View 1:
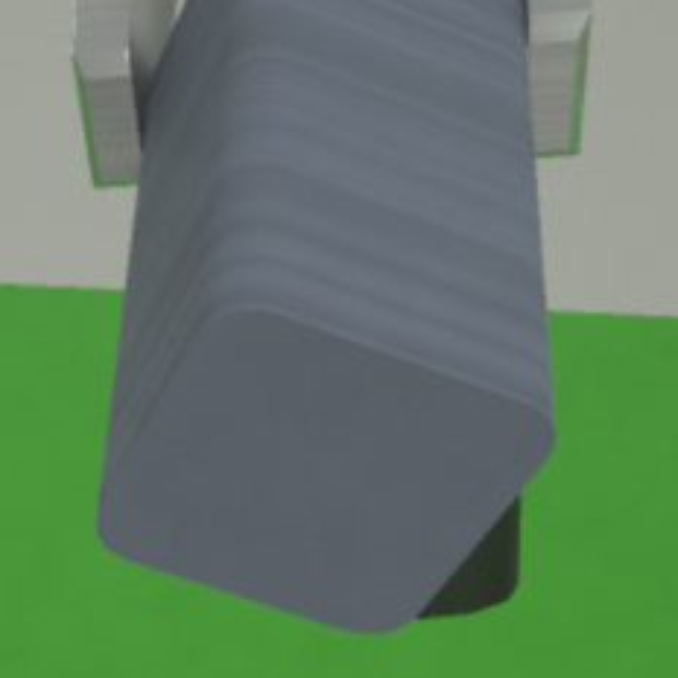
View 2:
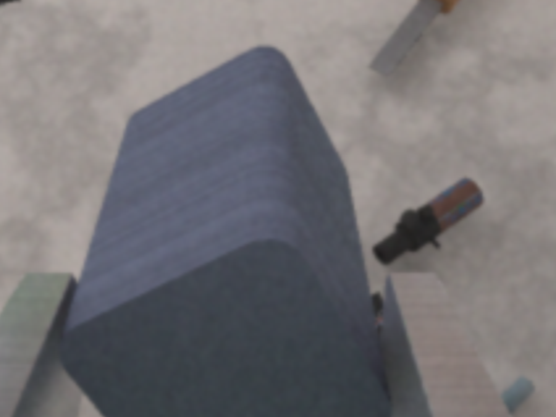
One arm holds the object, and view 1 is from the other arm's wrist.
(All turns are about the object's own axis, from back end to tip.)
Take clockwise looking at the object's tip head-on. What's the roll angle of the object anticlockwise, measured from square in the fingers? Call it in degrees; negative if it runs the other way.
-29
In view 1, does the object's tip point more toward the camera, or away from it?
Toward
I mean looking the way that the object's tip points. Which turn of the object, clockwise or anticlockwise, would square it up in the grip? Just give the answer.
Clockwise
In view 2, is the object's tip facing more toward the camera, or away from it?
Away
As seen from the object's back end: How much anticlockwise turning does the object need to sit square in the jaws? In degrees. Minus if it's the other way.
-29
